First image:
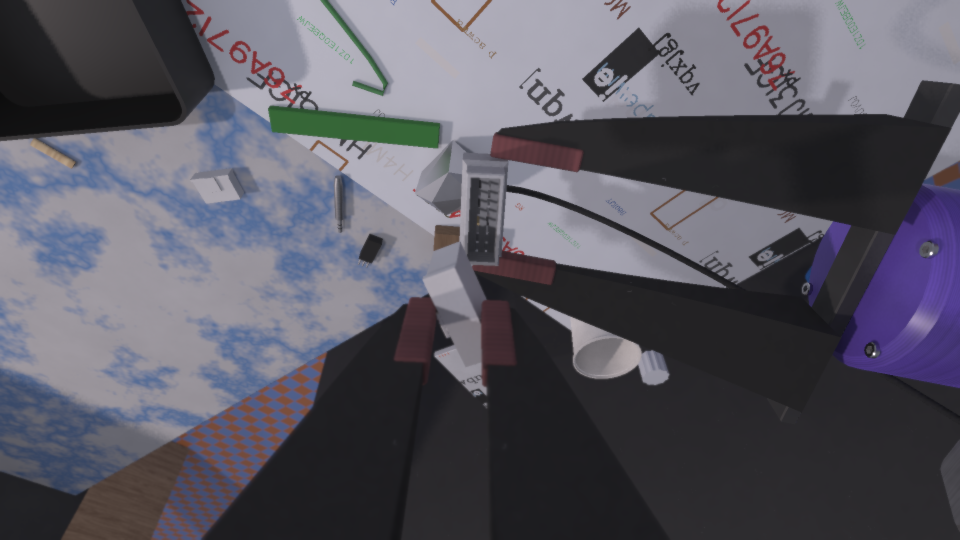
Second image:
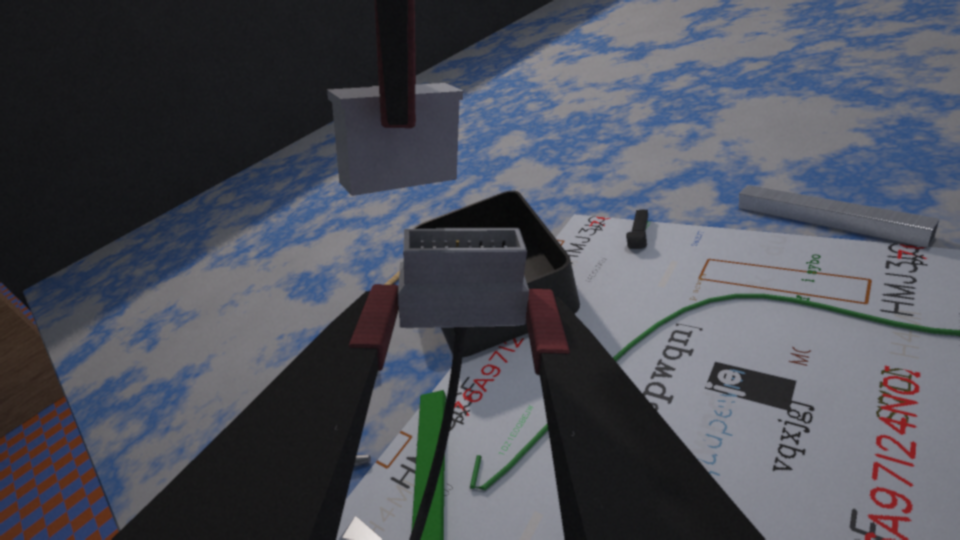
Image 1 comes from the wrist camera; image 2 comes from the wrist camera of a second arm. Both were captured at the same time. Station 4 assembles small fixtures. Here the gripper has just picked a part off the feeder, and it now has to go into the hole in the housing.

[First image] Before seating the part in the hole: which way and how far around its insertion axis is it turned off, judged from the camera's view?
counterclockwise 25°
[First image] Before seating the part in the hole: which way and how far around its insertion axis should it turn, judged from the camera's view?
clockwise 25°
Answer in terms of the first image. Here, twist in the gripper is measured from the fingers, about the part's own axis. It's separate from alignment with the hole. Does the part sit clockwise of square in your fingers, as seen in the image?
No
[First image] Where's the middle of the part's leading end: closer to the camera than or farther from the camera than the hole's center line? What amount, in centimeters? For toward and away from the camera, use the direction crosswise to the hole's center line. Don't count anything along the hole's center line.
Farther, 1.6 cm
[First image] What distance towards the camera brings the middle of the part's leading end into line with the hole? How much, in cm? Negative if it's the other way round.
1.6
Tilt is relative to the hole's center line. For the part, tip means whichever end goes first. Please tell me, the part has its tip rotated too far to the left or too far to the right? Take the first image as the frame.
Too far to the right.
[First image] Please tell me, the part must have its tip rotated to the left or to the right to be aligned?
To the left.
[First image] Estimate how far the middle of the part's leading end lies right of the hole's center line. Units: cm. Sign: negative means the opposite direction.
-0.5
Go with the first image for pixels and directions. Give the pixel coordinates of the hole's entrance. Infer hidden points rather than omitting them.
(483, 221)
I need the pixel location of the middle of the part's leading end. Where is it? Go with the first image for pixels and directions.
(465, 284)
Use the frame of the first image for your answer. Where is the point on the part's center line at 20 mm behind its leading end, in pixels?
(460, 317)
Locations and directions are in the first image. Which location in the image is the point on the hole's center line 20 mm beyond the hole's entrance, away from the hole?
(484, 245)
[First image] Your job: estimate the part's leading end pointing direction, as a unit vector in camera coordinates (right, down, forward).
[0.03, -0.40, 0.92]
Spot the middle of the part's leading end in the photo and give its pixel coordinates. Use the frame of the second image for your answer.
(399, 181)
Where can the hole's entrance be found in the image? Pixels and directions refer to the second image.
(464, 238)
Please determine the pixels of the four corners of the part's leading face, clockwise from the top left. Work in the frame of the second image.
(339, 183), (440, 169), (456, 180), (351, 196)
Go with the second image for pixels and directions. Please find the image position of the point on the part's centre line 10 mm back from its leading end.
(398, 141)
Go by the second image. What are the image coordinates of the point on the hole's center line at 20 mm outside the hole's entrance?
(467, 163)
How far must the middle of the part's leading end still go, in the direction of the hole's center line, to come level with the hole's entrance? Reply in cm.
1.3 cm
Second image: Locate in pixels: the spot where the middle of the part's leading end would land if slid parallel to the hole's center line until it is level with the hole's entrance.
(401, 230)
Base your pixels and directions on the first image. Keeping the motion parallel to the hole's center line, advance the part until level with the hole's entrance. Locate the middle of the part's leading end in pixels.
(465, 267)
